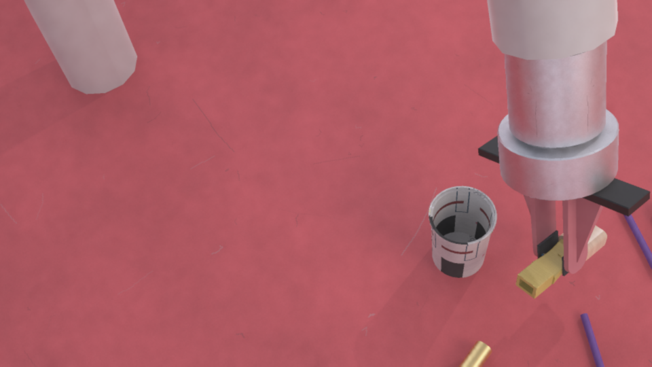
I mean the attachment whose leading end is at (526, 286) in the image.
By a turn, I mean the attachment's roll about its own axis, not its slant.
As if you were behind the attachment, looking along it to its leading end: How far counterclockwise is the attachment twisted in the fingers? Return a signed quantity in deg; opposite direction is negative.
13
